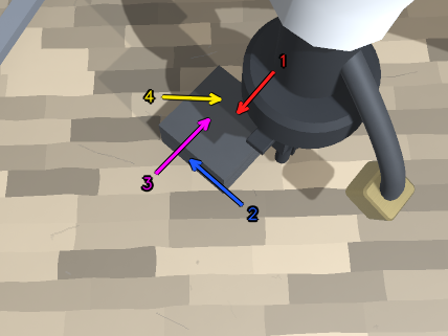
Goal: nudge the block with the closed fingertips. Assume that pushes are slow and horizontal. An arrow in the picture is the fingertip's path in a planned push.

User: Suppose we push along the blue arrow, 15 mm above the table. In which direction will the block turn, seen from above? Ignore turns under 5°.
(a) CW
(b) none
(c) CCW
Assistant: a
